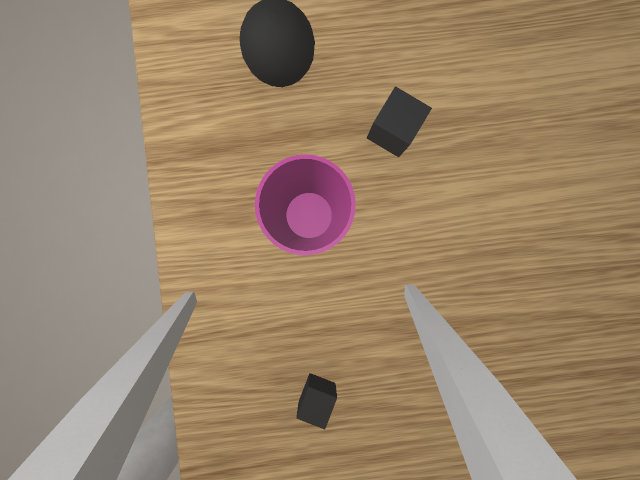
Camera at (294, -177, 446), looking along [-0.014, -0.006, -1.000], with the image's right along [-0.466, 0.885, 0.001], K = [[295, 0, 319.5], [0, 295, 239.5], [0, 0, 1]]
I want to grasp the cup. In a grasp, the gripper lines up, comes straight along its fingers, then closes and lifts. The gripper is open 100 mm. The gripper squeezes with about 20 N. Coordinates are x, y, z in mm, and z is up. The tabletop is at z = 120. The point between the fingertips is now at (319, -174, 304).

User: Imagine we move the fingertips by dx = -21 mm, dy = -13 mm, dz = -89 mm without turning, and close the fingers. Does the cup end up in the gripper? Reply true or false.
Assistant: false

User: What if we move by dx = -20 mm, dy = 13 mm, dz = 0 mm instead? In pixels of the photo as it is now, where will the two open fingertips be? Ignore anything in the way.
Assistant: (239, 271) and (448, 264)

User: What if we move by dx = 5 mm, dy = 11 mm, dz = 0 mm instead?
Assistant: (210, 316) and (419, 309)
